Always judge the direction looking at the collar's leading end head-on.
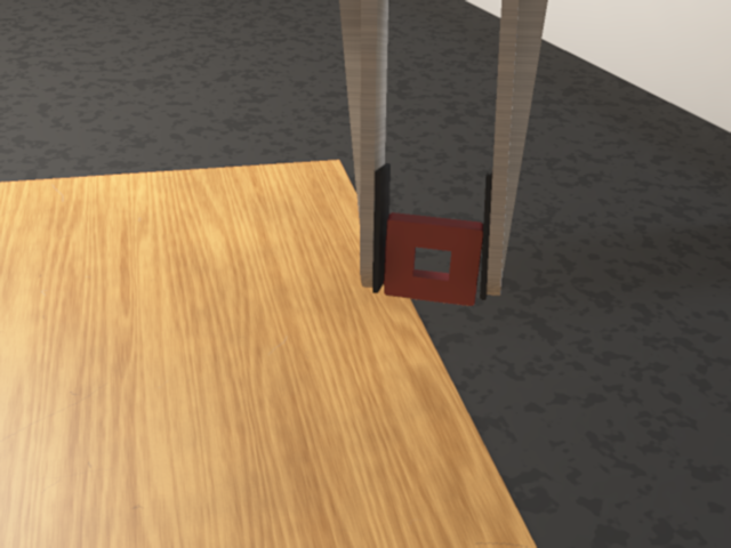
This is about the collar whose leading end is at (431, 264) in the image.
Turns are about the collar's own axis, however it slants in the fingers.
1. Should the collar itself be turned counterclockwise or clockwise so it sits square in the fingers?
Counterclockwise
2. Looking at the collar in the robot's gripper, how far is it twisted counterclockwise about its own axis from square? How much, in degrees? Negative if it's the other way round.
-4
